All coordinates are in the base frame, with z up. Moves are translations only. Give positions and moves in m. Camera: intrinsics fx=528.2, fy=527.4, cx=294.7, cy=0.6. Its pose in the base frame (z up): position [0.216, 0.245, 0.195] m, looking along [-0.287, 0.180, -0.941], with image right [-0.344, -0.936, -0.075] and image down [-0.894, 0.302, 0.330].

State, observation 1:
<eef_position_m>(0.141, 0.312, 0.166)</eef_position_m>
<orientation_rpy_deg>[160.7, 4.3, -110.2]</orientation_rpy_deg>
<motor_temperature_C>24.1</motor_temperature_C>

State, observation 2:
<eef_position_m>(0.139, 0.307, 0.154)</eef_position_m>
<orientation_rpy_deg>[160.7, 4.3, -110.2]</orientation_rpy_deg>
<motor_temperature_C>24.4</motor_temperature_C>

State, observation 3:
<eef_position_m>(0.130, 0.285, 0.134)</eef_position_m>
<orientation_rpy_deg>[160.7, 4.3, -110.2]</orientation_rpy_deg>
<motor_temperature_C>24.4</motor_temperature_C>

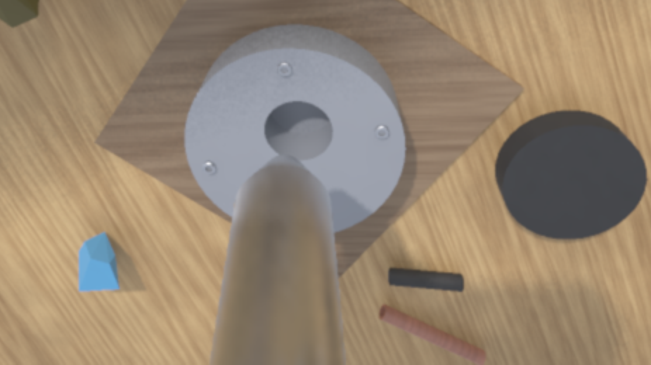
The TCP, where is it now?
(0.130, 0.285, 0.134)
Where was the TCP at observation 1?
(0.141, 0.312, 0.166)
